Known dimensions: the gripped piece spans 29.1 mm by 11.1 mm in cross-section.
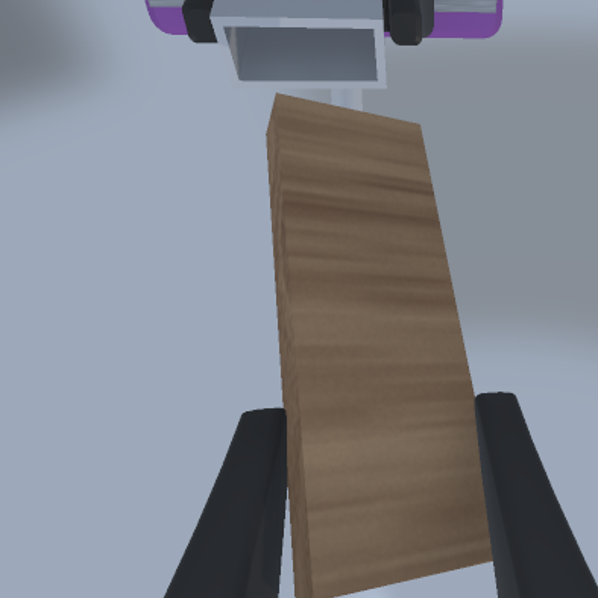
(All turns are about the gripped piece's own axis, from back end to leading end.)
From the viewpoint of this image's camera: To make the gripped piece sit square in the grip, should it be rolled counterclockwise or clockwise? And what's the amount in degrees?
22° counterclockwise
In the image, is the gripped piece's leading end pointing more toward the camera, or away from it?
away
